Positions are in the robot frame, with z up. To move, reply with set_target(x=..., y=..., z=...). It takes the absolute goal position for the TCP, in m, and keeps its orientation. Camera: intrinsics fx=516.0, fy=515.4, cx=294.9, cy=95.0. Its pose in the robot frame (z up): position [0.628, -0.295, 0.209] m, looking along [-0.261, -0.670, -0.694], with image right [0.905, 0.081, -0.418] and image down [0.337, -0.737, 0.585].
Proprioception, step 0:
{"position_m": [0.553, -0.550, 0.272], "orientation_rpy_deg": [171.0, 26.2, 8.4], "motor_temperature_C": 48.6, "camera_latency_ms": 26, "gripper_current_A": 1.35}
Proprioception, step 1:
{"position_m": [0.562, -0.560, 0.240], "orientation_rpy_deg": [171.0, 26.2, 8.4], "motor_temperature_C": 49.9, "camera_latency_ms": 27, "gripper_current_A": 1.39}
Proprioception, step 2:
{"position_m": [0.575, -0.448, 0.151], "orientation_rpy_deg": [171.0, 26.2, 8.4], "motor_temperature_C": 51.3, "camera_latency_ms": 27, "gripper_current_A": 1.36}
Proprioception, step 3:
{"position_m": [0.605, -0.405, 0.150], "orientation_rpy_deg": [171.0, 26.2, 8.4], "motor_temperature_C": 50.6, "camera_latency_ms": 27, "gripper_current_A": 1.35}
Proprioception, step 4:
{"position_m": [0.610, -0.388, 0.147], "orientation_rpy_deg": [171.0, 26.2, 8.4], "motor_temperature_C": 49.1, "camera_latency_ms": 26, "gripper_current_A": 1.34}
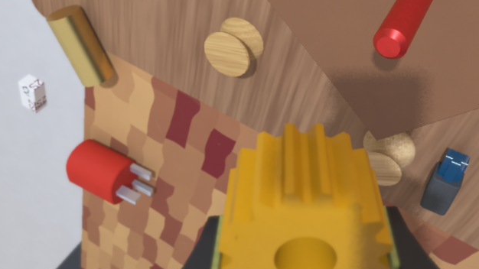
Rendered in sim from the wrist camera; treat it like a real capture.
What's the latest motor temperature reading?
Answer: 49.1 C
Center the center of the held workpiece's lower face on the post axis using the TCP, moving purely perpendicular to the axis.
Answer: set_target(x=0.611, y=-0.392, z=0.147)
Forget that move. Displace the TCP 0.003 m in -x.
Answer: set_target(x=0.607, y=-0.388, z=0.147)
